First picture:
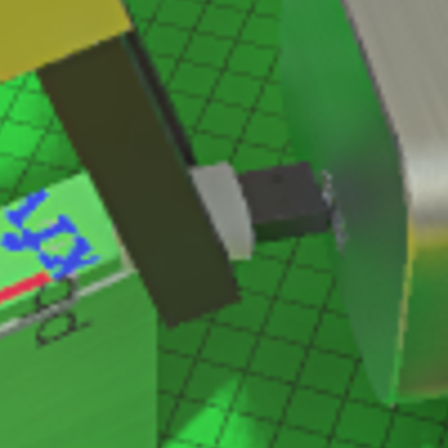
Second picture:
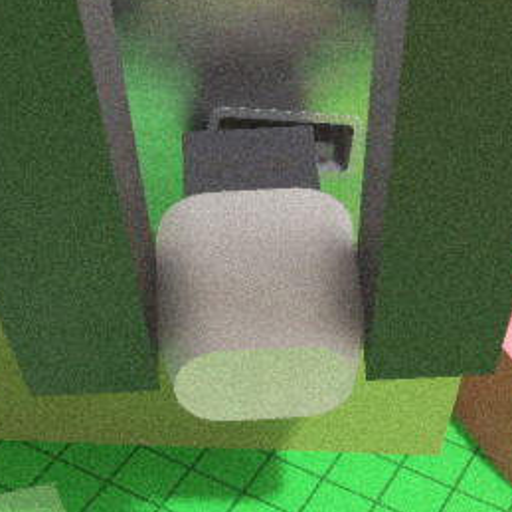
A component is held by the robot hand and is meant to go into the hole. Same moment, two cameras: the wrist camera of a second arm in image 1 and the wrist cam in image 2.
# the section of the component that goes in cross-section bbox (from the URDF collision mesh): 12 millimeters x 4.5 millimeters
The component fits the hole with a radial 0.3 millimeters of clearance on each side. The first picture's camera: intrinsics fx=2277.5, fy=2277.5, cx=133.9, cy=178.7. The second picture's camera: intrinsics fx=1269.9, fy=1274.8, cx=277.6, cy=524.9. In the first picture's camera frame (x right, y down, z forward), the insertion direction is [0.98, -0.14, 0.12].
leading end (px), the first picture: [319, 195]
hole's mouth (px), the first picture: [333, 212]
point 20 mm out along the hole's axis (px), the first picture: [200, 231]
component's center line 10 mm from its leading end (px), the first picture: [253, 207]
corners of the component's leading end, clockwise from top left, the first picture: [308, 159], [329, 209], [329, 232], [308, 182]
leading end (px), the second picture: [248, 148]
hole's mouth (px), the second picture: [284, 144]
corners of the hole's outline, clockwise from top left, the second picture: [218, 116], [354, 124], [347, 172], [215, 164]
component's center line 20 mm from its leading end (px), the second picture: [258, 293]
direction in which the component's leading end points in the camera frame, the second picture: [-0.06, -0.78, 0.62]
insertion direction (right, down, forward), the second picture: [-0.04, -0.76, 0.65]
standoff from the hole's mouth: 0.13 cm
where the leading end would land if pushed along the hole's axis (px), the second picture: [248, 140]
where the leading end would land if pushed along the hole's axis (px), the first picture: [327, 194]
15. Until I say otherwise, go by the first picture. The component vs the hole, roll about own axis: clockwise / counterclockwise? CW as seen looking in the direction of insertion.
counterclockwise
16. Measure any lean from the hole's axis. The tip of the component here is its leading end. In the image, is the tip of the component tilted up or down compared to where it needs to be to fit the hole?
up
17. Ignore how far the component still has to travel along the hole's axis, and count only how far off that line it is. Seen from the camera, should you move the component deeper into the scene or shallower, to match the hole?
Shallower
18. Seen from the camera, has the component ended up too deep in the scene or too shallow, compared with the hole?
Too deep
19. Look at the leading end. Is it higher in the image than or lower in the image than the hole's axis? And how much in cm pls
0.27 cm higher
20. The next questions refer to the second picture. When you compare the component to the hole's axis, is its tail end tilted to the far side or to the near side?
far side
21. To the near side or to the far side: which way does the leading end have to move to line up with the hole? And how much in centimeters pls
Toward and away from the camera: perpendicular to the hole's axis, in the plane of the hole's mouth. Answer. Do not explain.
0.07 cm to the far side
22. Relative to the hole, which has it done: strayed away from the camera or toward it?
toward
